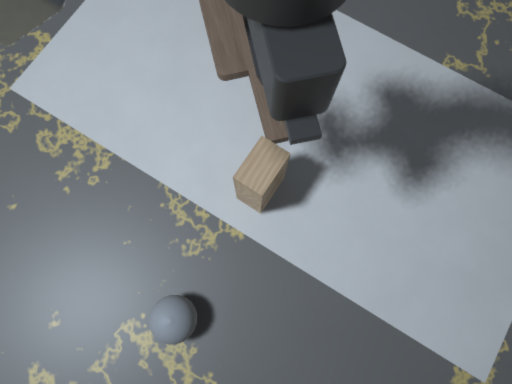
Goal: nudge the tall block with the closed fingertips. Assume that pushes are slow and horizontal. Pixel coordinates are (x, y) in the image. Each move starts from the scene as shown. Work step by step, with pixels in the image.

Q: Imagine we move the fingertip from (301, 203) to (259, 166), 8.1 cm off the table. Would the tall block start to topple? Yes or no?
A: Center of mass: (261, 178)
The push is 8.1 cm up, and the edge of the base is 1.7 cm past the center of mass.
Tipping takes table friction over about 0.2, and most tables have more.
Answer: Yes

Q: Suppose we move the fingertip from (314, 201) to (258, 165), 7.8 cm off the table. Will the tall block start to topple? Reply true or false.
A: Center of mass: (261, 178)
The push is 7.8 cm up, and the edge of the base is 1.7 cm past the center of mass.
Tipping takes table friction over about 0.2, and most tables have more.
Answer: true

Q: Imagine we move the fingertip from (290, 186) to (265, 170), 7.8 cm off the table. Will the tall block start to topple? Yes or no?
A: Center of mass: (261, 178)
The push is 7.8 cm up, and the edge of the base is 1.7 cm past the center of mass.
Tipping takes table friction over about 0.2, and most tables have more.
Answer: Yes

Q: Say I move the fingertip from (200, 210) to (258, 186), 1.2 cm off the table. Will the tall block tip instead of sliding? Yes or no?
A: Center of mass: (261, 178)
The push is 1.2 cm up, and the edge of the base is 3.0 cm past the center of mass.
Tipping takes table friction over about 2.5, and most tables have less.
Answer: No
